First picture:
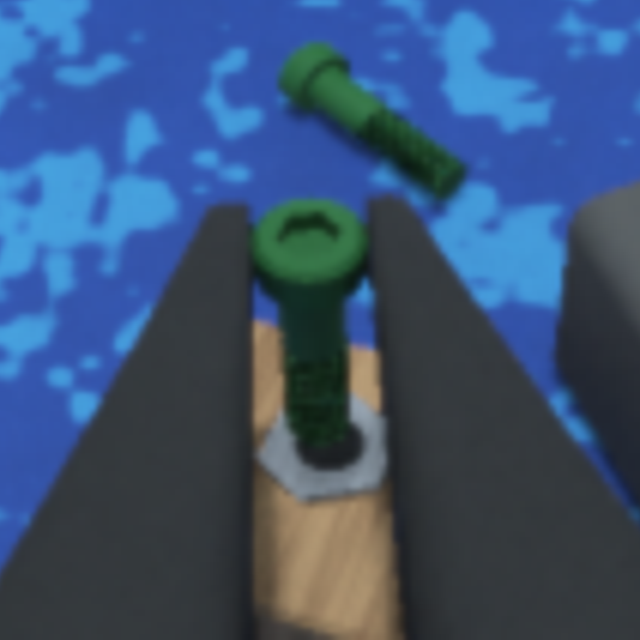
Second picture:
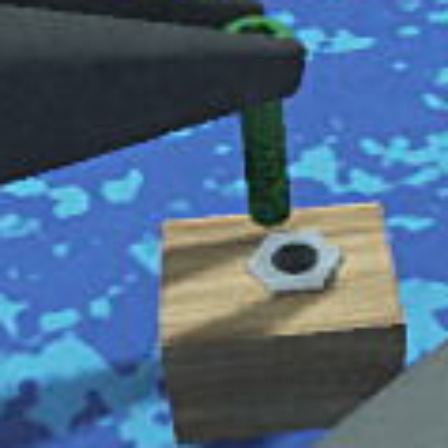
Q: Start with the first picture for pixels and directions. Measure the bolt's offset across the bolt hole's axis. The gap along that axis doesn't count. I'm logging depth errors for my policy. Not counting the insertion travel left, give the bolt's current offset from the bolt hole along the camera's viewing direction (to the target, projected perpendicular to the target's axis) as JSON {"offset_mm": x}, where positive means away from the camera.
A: {"offset_mm": -2.8}

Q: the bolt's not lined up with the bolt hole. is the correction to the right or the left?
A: to the right

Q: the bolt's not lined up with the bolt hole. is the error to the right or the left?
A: to the left
